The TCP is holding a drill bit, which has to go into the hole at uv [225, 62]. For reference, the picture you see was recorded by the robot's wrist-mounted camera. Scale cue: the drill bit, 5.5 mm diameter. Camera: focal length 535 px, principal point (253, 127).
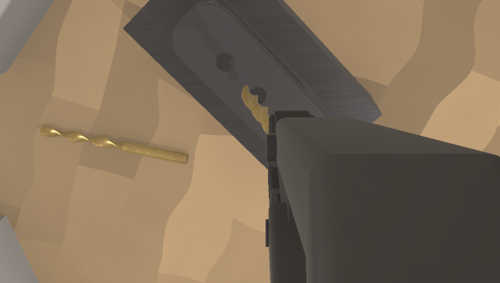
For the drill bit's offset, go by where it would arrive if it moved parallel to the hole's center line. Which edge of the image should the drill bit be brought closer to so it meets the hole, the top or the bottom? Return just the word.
top

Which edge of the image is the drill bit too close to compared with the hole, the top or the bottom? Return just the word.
bottom

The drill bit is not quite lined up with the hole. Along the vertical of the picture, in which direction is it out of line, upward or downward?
Downward

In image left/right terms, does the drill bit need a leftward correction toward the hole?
Yes

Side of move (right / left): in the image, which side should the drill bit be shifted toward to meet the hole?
Left

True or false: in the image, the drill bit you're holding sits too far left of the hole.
False

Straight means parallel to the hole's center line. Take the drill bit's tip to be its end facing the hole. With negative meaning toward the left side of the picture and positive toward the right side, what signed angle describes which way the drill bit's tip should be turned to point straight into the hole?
+15.4°
